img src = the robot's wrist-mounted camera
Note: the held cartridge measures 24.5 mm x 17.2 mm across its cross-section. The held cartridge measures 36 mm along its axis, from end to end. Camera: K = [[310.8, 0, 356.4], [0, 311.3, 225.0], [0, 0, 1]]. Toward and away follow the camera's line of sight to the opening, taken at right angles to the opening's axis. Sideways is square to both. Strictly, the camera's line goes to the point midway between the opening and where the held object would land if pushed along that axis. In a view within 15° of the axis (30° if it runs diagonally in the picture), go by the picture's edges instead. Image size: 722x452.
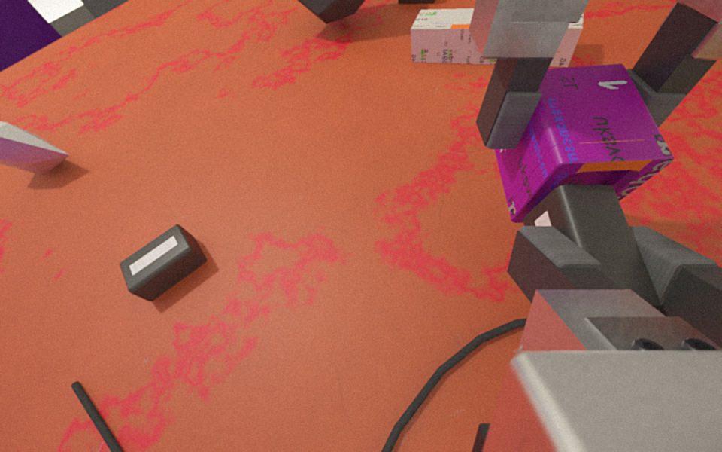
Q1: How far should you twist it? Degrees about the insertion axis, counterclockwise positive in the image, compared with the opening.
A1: +5
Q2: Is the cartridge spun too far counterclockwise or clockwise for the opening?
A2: Clockwise
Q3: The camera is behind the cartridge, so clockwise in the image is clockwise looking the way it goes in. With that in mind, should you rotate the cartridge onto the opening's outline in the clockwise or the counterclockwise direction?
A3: Rotate it in the counterclockwise direction.
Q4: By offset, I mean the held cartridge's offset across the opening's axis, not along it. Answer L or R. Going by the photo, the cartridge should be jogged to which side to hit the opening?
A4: R
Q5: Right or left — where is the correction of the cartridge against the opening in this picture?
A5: Right
